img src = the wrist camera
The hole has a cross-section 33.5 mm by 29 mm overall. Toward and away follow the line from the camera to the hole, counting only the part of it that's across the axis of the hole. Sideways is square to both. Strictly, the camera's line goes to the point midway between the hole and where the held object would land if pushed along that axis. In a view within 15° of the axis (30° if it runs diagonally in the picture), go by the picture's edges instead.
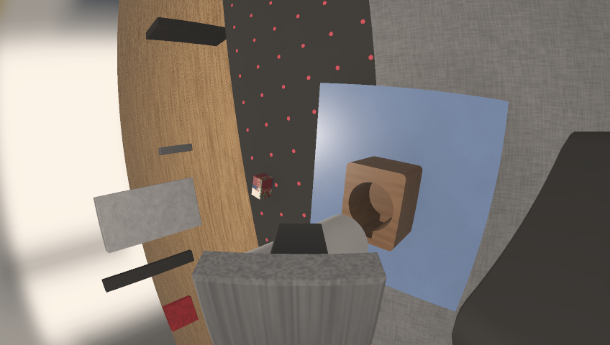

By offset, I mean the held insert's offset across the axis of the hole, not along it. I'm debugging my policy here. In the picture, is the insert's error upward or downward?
Downward

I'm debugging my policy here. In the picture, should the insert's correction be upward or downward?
Upward

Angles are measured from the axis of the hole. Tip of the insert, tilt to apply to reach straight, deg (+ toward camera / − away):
-5°

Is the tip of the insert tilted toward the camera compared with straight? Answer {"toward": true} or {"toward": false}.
{"toward": true}

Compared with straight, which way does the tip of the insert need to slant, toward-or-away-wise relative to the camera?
Away from the camera

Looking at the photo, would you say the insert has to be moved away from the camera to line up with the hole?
No
